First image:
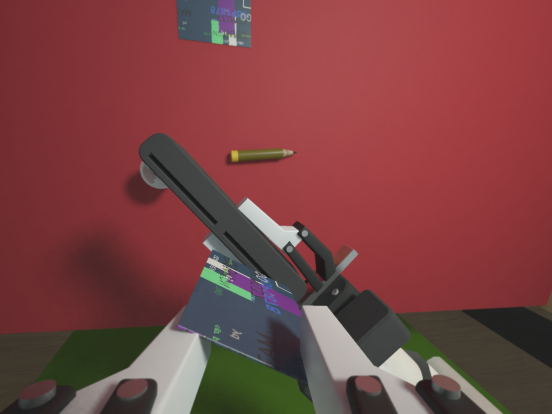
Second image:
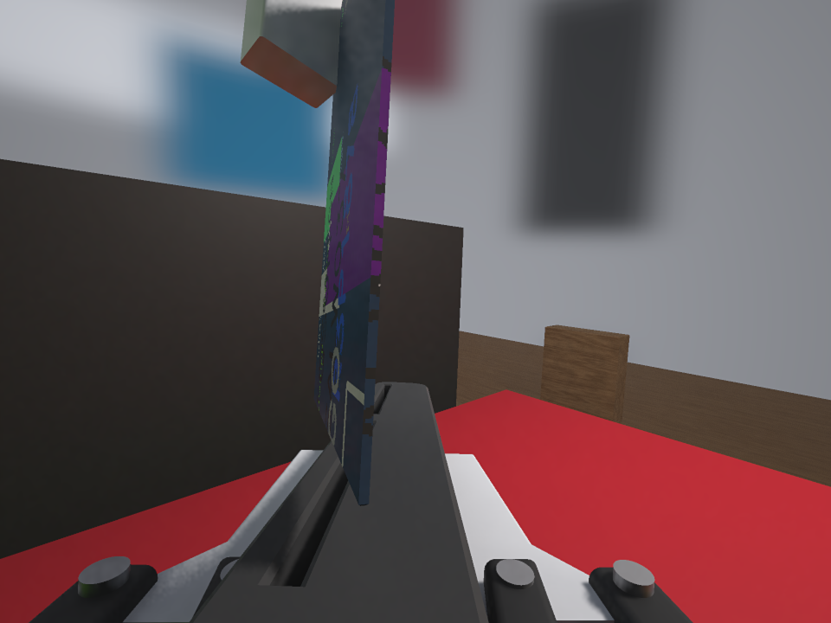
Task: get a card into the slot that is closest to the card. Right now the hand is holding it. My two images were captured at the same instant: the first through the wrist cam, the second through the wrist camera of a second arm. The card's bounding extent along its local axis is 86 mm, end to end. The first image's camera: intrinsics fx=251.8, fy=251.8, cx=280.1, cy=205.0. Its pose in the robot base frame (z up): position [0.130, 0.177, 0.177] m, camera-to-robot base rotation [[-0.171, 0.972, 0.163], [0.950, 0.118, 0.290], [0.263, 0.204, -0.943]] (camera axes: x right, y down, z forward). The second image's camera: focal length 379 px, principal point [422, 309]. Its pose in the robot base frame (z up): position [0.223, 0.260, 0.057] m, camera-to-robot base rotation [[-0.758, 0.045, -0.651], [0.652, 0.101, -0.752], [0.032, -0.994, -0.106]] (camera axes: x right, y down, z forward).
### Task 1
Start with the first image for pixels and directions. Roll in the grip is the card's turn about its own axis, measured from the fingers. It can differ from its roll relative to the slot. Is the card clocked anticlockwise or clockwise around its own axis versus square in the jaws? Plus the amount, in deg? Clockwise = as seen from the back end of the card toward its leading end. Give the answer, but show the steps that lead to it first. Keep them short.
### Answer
Across its leading end, its midline runs from [214, 250] to [286, 287]
Square in the fingers, that would run from [208, 270] to [291, 269]
So it's rolled about 27° clockwise
Answer: clockwise, 27°
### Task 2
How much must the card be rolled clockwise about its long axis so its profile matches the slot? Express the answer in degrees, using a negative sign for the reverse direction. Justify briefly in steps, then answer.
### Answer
Across its leading end, its midline runs from [214, 250] to [286, 287]
Matched to the slot, that would run from [222, 240] to [278, 297]
So it's rolled about 19° anticlockwise
Answer: +19
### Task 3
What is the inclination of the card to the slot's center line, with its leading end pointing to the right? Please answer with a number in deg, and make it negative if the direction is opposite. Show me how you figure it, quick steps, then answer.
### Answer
Leading end at [251, 269]
50 mm back along its center line: [256, 306]
If it were straight, that would be at [257, 306]
The difference has a component of 1.3 px to the left
At about 2.38 px/mm, that's 1.3 / 2.38 = 0.5 mm
Its back end leans asin(0.5 / 50) = 1° that way, so its leading end points to the right
Answer: +1
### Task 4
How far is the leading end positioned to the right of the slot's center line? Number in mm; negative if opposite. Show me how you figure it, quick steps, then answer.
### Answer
Leading end at [251, 269], slot at [254, 264]
Gap along the axis ≈ 4.7 mm
Pushed straight in, it lands at [251, 267]
Its miss has a component of 4.0 px to the left
Scale that way ≈ 1.58 px/mm
Offset = 4.0 / 1.58 = 2.5 mm
Answer: -2.5
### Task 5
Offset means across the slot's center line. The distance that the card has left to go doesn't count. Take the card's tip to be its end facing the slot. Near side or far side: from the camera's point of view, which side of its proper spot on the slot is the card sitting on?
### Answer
Far side
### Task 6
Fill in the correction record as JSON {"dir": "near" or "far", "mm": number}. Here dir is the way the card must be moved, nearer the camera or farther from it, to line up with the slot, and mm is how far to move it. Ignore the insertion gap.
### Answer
{"dir": "near", "mm": 1.5}
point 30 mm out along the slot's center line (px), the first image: [258, 280]
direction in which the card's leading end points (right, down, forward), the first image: [-0.16, -0.06, 0.99]
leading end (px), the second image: [329, 429]
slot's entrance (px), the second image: [346, 462]
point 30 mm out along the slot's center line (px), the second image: [359, 266]
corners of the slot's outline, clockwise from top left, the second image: [363, 420], [374, 420], [299, 581], [268, 580]
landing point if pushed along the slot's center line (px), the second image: [327, 461]
